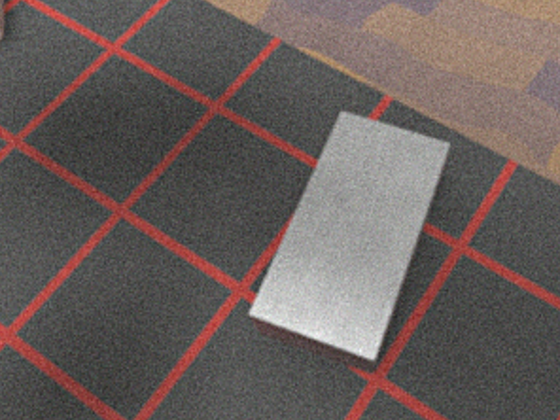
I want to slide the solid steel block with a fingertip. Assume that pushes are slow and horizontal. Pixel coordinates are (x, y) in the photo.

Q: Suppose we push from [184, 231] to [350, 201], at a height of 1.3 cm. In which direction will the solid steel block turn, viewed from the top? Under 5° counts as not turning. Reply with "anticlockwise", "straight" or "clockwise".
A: clockwise
